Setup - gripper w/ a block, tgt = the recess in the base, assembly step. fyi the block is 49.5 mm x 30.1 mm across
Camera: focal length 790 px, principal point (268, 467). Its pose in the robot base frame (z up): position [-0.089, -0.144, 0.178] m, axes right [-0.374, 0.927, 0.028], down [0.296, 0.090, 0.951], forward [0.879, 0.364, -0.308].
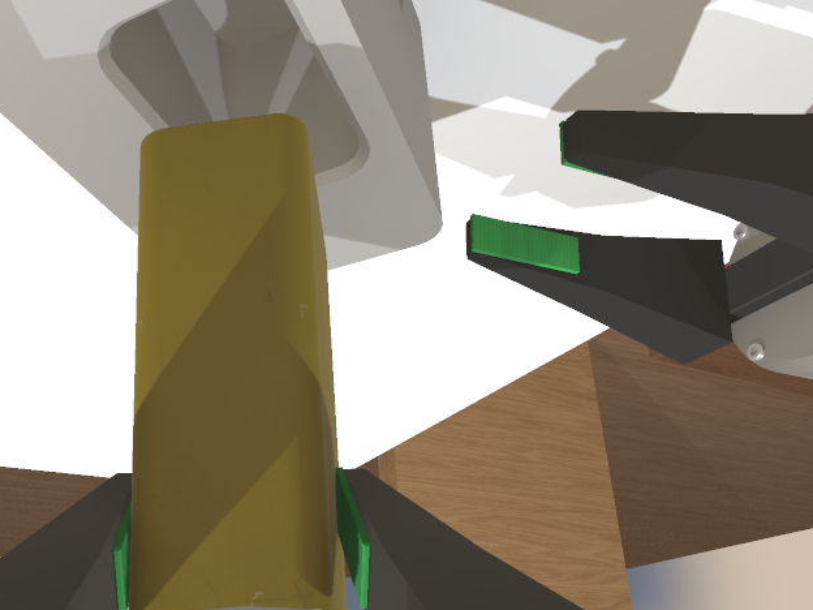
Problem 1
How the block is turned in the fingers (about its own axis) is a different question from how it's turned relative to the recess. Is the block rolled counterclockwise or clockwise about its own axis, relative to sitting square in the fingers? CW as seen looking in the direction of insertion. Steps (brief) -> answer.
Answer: Across its leading end, its midline runs from (174, 214) to (314, 197)
Square in the fingers, that would run from (172, 206) to (314, 205)
So it's rolled about 10° counterclockwise
Final answer: Counterclockwise

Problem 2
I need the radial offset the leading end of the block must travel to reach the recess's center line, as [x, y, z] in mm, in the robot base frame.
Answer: [-6.6, -1.7, 0.0]

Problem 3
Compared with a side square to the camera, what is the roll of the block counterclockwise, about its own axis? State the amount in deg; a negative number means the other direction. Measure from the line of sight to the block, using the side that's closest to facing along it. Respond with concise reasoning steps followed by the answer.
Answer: Across its leading end, its midline runs from (174, 214) to (314, 197)
Square to the camera, that would run from (172, 206) to (314, 204)
So it's rolled about 10° counterclockwise
Final answer: 10

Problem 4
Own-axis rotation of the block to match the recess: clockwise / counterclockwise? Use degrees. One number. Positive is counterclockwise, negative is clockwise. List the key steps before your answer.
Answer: Across its leading end, its midline runs from (174, 214) to (314, 197)
Matched to the recess, that would run from (182, 225) to (308, 184)
So it's rolled about 17° clockwise
Final answer: 17

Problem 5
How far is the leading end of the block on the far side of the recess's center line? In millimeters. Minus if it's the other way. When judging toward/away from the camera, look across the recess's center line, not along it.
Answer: 6.8

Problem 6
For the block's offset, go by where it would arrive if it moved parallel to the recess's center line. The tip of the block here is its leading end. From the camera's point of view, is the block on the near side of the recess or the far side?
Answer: The far side.

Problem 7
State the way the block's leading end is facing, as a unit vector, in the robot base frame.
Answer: [0.00, 0.00, -1.00]

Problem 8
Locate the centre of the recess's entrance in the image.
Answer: (245, 111)

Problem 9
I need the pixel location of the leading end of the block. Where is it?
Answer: (243, 205)

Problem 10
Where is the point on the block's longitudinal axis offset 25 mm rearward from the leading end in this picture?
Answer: (245, 317)

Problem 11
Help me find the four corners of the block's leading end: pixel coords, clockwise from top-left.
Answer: (138, 131), (300, 109), (324, 262), (201, 276)

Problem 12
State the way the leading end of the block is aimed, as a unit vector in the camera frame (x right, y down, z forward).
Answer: [-0.03, -0.95, 0.31]

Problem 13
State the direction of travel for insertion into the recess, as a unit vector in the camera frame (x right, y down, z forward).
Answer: [-0.03, -0.95, 0.31]

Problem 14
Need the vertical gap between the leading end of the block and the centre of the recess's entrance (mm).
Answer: 17.2

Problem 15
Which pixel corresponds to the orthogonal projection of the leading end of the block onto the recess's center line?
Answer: (246, 183)

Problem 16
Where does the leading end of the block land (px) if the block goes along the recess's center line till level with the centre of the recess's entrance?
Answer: (241, 135)
